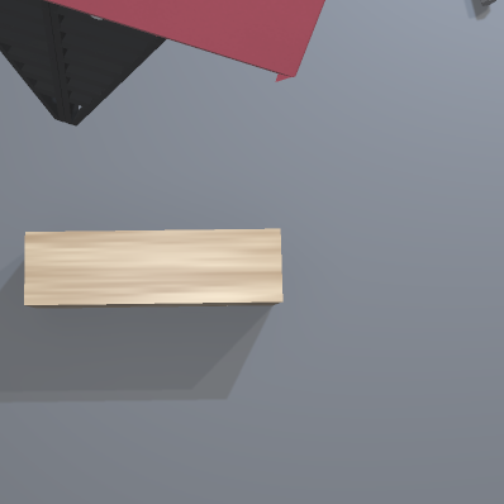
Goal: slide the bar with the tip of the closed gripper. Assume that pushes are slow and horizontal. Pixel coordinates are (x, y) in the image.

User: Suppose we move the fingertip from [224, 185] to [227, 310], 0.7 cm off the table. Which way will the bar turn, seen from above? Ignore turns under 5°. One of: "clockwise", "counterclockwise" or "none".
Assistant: clockwise
